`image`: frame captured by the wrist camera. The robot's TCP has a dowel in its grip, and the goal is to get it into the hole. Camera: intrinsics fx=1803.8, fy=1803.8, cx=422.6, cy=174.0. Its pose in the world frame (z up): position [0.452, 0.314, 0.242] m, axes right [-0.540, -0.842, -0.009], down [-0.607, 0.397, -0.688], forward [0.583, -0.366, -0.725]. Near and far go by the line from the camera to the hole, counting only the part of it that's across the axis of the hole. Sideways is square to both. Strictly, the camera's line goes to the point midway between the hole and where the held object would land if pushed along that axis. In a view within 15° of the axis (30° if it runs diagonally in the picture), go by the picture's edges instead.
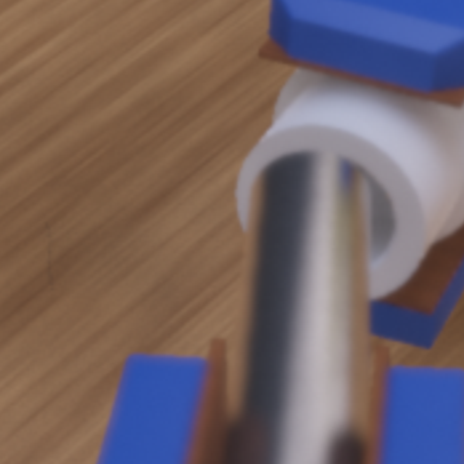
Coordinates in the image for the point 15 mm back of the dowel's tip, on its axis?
(303, 330)

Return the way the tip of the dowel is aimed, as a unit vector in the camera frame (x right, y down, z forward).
[-0.02, -0.58, 0.82]

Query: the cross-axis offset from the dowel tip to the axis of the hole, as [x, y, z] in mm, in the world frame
[-0.8, 1.0, -4.2]

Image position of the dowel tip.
(310, 192)

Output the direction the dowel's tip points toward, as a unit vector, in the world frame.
[0.84, -0.51, -0.20]

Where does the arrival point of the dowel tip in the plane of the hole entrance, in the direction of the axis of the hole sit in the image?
(333, 164)

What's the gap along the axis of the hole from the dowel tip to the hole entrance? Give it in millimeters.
5 mm

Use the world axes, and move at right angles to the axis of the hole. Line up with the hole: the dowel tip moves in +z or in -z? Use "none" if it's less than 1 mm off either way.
-z

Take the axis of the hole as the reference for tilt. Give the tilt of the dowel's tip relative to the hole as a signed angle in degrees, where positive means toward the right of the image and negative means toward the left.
-19°

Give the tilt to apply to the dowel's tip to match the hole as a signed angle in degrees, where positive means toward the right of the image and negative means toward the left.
+19°

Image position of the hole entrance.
(329, 215)

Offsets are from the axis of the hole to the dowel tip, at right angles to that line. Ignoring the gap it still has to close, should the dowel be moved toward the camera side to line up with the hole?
No

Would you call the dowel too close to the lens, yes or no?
Yes

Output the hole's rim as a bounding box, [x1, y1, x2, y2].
[268, 156, 392, 272]
